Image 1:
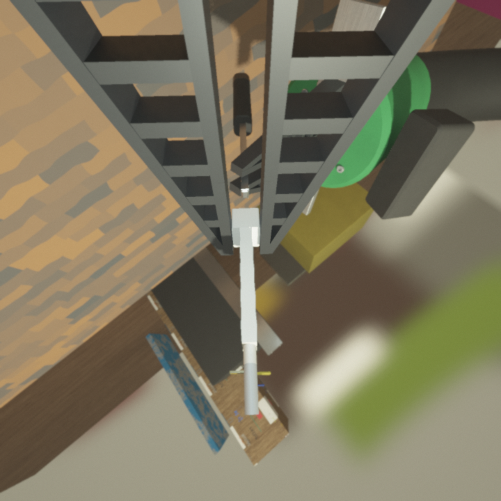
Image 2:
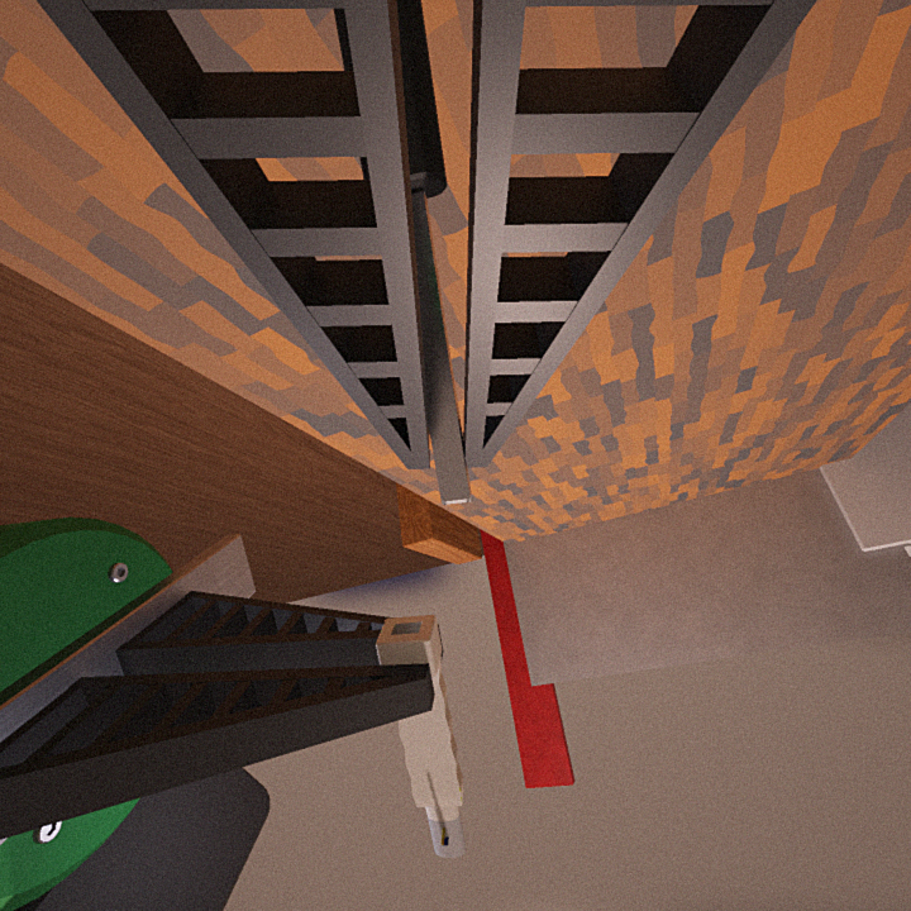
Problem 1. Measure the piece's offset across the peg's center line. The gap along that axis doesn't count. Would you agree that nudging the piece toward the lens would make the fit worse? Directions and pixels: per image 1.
Yes
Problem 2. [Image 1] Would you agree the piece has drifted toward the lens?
Yes
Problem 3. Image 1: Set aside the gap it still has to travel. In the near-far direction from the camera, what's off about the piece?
It's too near the camera.
